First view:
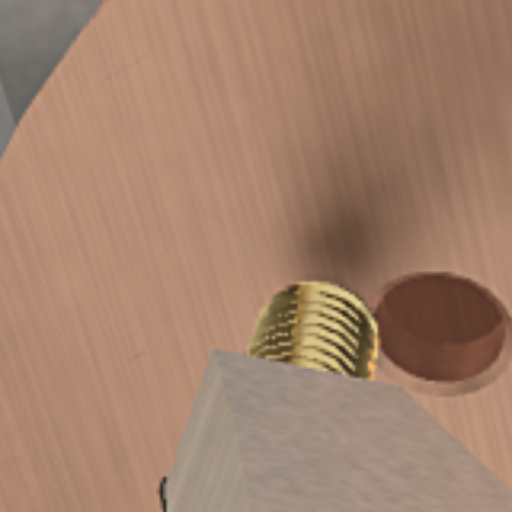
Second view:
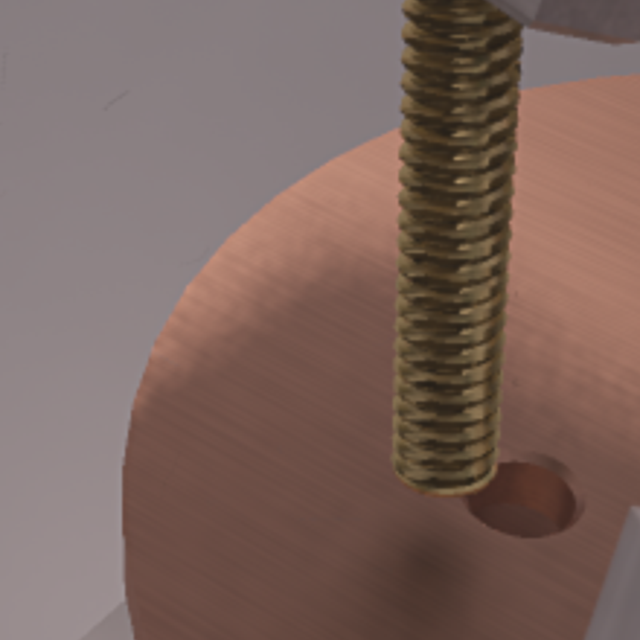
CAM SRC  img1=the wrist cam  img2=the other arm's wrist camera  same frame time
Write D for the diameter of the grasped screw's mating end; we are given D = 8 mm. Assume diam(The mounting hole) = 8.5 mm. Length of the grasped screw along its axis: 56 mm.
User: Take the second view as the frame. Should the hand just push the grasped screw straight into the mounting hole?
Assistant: No. Swing the grasped screw's back end 6° right and 8° closer to the camera, pivoting on its tip. Shift the grasped screw 6.1 mm right and 4.2 mm farther from the camera. Then guide it straight in.
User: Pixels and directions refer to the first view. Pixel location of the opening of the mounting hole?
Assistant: x=437, y=335
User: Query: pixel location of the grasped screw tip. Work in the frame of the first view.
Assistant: x=318, y=333
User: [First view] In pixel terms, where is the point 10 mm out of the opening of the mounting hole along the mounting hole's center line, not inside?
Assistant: x=421, y=422
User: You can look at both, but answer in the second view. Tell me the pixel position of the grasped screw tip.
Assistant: x=444, y=470
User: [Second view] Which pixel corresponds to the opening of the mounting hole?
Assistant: x=522, y=492
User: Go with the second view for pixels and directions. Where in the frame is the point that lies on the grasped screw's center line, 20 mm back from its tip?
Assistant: x=454, y=229
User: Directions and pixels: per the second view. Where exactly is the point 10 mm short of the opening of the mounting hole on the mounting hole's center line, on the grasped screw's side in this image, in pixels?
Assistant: x=543, y=395
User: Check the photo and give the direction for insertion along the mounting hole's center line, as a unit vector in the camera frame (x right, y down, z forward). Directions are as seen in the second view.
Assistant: [-0.03, 0.68, 0.73]
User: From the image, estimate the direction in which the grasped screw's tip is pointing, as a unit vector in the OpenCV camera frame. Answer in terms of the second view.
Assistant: [0.04, 0.79, 0.61]
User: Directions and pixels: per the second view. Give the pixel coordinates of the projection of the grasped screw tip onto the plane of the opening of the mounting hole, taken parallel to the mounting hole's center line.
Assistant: x=437, y=515
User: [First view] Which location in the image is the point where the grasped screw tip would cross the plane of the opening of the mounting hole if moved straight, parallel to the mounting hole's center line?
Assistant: x=329, y=296
